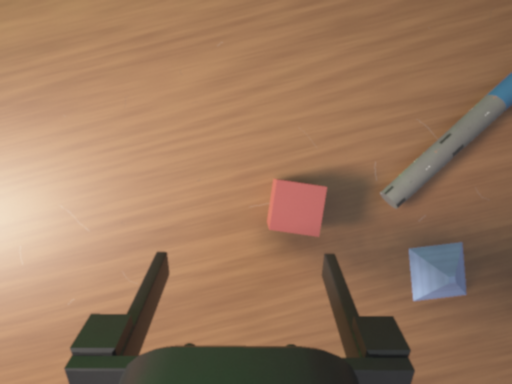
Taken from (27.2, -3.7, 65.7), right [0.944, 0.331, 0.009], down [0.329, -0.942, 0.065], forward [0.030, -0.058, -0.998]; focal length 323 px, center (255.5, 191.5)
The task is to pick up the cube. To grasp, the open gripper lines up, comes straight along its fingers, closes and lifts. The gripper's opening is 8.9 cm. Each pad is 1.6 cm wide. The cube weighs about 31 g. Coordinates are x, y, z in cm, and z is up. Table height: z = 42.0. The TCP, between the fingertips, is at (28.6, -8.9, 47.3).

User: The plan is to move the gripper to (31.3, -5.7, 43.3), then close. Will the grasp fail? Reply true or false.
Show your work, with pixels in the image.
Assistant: Open fingertips: (235, 216) and (361, 218)
Their height above the table: 1.3 cm
Way in: clear.
The fingers overlap it by 2.2 cm from their tips.
Width at the pads: 3.2 cm
Once gripped, the pads press on it head-on.
Weight: about 31 g
Center of mass: (294, 205)
The pads can hold that.
Answer: false

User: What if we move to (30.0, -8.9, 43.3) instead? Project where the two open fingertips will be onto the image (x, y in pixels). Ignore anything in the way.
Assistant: (203, 252) and (329, 254)

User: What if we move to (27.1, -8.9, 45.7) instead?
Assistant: (152, 247) and (294, 248)
